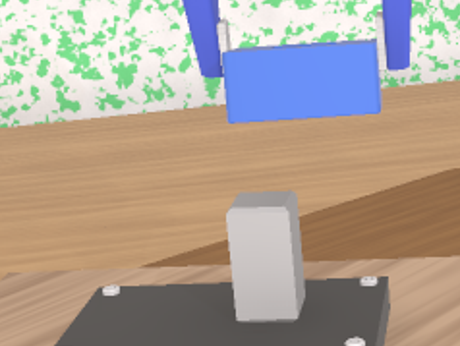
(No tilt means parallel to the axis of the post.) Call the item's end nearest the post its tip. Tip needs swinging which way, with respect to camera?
Away from the camera.

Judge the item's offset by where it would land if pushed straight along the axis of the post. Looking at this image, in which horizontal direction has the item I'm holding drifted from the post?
To the right.

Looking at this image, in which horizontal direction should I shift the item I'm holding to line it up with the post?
To the left.

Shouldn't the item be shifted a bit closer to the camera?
Yes

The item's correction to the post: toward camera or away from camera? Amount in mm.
Toward camera, 4 mm.
